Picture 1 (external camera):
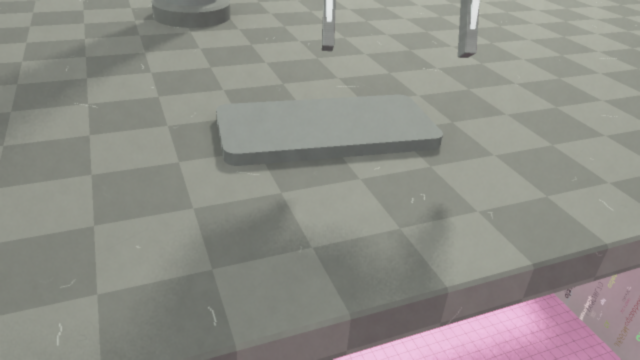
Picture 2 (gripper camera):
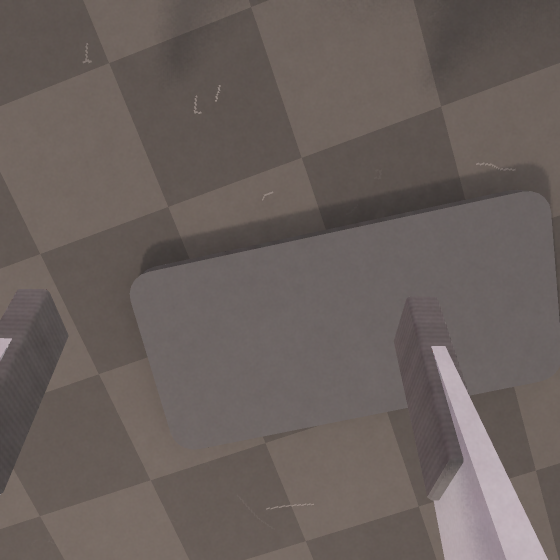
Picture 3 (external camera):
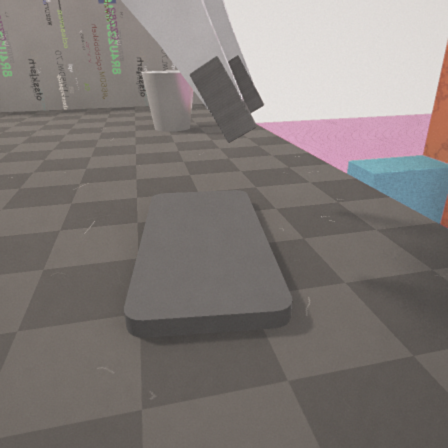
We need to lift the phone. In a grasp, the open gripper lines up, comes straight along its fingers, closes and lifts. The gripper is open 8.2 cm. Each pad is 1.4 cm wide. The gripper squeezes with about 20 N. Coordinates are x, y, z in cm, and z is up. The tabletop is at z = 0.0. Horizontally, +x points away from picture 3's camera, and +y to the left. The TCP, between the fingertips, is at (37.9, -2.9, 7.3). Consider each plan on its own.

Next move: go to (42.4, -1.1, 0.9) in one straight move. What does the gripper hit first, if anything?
The phone

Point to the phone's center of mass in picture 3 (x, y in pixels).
(203, 241)

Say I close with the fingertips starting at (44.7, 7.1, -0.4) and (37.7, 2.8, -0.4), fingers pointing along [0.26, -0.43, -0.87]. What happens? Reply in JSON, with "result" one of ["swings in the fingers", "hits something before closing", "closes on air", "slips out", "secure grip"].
{"result": "hits something before closing"}
